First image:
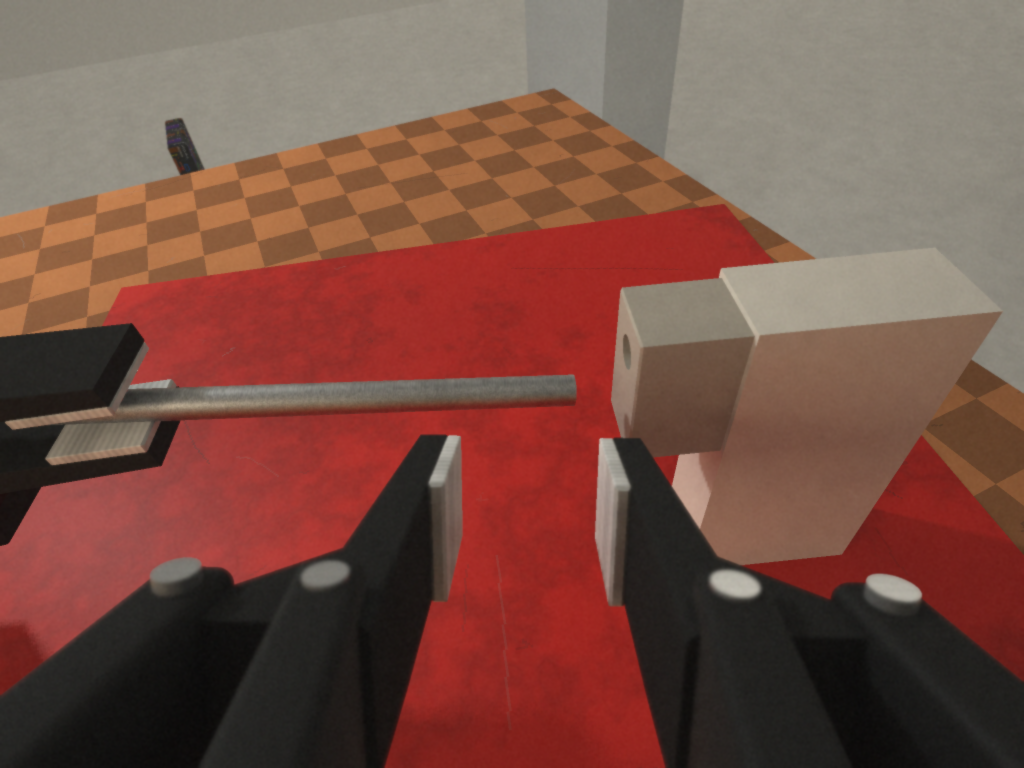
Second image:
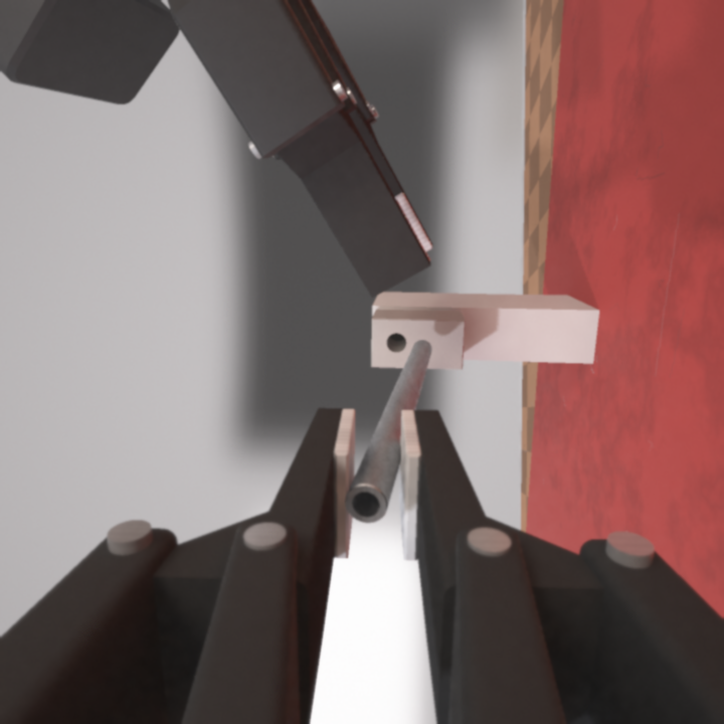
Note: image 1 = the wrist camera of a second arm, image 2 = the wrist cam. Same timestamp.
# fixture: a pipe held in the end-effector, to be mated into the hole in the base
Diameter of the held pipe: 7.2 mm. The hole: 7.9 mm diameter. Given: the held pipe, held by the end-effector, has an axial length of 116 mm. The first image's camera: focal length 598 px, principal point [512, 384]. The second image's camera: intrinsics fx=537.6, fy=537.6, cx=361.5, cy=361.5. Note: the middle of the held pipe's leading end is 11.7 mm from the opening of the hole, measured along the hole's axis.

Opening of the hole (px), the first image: [626, 352]
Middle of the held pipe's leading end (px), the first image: [573, 390]
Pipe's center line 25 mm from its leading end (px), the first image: [464, 393]
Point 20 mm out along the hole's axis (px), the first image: [535, 361]
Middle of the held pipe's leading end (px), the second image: [422, 349]
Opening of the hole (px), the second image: [396, 342]
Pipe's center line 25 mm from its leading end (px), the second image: [416, 366]
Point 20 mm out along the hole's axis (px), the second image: [394, 354]
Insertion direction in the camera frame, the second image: [0.09, -0.25, 0.96]
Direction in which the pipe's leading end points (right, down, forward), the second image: [0.19, -0.24, 0.95]
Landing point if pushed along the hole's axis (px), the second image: [421, 342]
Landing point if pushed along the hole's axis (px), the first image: [623, 385]

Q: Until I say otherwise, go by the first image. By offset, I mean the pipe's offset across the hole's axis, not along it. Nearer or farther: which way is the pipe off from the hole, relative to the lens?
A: Farther

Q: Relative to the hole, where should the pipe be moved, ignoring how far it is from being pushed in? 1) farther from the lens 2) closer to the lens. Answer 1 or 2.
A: 2

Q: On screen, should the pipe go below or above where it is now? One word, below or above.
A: above

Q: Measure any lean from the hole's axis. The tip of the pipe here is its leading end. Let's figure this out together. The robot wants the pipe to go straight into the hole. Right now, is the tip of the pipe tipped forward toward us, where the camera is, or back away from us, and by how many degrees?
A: Back away from us, 4 degrees.

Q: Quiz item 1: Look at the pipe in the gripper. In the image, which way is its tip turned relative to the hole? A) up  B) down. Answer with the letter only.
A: B
